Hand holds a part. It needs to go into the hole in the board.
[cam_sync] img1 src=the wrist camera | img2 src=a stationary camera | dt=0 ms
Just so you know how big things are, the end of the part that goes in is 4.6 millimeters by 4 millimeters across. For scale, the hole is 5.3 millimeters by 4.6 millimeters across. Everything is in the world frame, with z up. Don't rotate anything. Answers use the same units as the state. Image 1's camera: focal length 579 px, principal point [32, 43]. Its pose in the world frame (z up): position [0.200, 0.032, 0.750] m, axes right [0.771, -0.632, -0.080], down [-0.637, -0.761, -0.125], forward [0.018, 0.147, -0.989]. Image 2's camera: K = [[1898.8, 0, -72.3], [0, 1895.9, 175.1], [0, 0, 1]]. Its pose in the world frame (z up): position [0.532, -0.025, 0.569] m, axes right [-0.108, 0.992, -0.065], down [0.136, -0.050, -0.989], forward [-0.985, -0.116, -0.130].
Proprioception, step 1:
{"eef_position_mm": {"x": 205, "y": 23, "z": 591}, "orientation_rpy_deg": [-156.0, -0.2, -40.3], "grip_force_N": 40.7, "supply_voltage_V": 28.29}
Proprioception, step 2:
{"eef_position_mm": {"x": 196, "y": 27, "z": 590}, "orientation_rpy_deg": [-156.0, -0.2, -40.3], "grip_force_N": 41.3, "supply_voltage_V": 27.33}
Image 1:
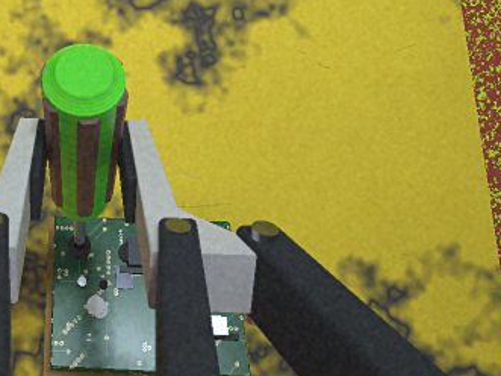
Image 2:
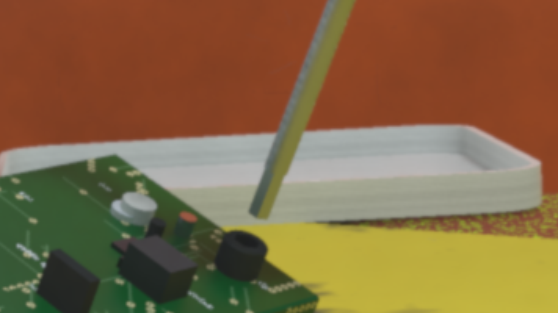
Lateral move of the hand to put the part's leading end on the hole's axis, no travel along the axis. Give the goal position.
{"x": 196, "y": 27, "z": 590}

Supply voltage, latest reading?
27.33 V
